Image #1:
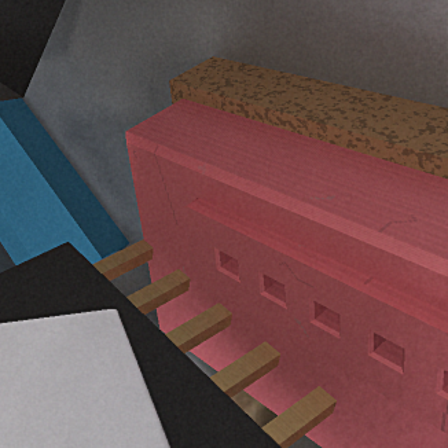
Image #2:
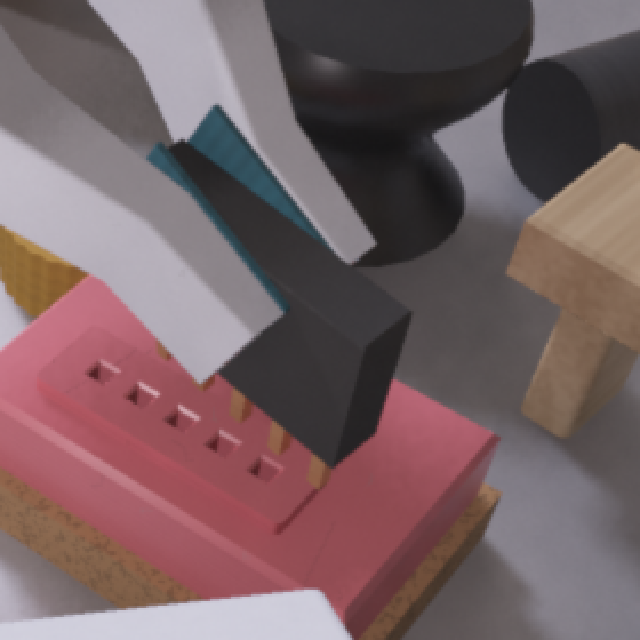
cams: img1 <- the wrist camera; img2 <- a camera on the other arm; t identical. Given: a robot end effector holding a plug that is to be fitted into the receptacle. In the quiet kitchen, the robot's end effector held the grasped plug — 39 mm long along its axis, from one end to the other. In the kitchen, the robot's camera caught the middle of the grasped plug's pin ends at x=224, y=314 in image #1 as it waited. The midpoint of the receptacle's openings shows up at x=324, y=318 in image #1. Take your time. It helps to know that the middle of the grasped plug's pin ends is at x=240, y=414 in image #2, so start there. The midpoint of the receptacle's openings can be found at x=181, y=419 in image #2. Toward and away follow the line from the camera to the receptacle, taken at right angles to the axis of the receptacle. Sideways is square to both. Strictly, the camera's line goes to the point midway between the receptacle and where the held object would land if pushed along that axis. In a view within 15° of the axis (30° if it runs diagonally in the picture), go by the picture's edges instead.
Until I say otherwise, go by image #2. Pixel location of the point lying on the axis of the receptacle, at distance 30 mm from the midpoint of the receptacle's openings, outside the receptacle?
x=202, y=276
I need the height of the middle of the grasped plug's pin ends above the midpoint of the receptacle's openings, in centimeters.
0.8 cm
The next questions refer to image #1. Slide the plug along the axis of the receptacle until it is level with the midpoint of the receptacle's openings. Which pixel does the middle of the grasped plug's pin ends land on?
x=261, y=284
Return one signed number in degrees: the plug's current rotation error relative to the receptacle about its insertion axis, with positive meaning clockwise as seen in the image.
9
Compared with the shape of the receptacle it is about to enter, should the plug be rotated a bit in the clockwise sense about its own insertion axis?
No
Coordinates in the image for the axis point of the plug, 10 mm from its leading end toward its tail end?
x=171, y=345
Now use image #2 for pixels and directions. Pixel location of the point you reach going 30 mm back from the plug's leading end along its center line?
x=261, y=284
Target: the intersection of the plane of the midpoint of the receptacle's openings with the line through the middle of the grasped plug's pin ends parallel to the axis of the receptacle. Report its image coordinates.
x=233, y=448
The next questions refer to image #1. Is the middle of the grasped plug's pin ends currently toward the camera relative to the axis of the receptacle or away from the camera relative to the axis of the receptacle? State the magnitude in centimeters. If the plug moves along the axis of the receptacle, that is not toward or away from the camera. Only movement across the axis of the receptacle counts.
Away, 0.5 cm
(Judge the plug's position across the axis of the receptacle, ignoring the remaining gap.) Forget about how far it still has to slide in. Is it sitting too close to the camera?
No
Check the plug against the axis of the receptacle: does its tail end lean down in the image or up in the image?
Up
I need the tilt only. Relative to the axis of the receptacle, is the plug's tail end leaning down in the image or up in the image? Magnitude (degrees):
Up, 6 degrees
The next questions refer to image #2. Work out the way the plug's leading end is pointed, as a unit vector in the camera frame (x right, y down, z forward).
[0.02, 0.50, 0.86]
